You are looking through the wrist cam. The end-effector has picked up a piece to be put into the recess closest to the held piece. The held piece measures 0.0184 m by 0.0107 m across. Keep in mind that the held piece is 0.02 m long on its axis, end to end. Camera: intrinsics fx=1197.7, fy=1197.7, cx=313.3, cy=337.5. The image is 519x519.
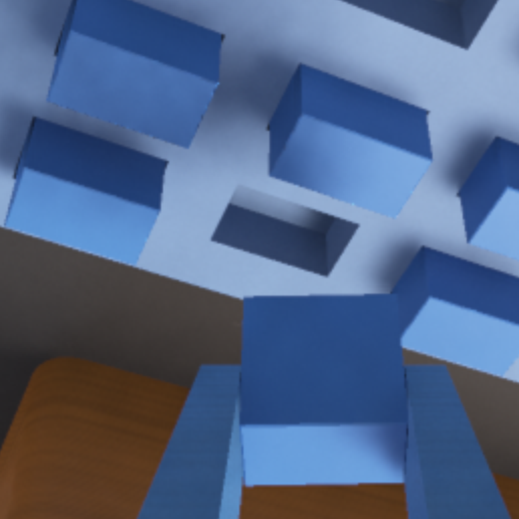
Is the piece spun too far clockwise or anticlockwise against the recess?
anticlockwise

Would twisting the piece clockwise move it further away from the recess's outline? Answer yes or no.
No

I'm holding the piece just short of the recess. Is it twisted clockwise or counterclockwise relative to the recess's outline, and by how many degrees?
Counterclockwise, 24 degrees.

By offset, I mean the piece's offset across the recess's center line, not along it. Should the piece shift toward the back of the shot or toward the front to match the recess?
Toward the back

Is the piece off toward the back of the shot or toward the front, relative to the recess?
Toward the front

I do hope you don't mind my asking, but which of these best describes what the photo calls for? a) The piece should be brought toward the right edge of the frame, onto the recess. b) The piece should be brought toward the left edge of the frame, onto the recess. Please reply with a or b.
b
